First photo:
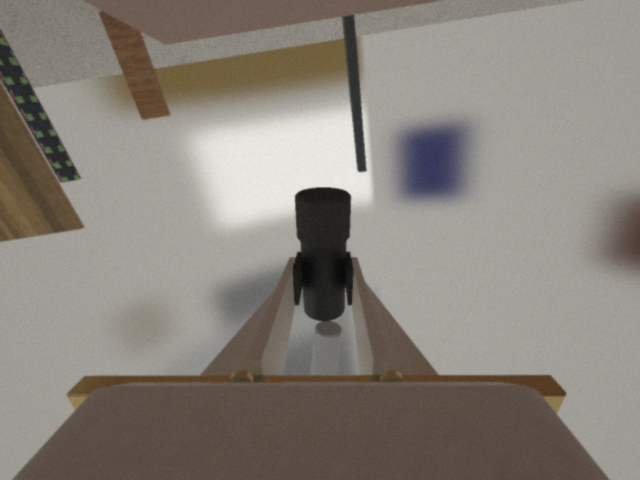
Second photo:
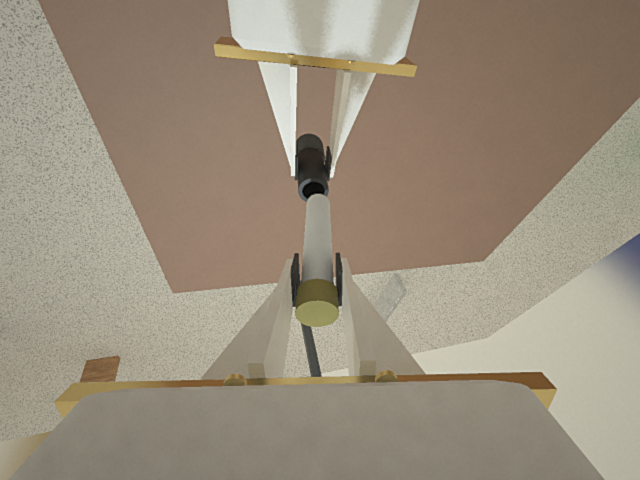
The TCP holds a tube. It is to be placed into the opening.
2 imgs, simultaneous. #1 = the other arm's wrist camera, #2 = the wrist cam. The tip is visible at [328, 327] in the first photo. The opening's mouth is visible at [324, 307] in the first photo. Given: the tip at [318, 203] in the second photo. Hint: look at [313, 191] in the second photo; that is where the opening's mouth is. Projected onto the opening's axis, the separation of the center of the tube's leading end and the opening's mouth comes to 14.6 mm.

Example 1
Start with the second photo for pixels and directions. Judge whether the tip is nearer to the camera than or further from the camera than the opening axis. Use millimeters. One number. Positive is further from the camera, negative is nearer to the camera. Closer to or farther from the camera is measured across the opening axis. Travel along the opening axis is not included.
0

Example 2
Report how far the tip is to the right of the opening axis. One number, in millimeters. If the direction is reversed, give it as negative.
3

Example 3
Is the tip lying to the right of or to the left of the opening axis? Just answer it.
right

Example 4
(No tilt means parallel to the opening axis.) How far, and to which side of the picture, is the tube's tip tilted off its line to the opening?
4° to the right

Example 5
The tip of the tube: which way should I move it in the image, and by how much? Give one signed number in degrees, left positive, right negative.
4°

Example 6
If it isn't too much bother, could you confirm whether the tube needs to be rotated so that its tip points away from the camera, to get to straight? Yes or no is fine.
No
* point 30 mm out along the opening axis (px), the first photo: [324, 346]
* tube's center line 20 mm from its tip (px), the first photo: [325, 355]
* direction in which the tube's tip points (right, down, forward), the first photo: [0.09, -0.95, -0.30]
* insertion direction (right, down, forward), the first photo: [0.00, -0.90, -0.44]
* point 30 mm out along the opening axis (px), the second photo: [316, 218]
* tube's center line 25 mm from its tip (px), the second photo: [318, 223]
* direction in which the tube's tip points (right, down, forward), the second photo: [-0.03, -0.65, 0.76]
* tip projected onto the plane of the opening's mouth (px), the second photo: [316, 190]
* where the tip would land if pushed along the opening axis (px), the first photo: [328, 307]

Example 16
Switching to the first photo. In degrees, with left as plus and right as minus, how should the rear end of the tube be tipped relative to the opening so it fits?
-6°
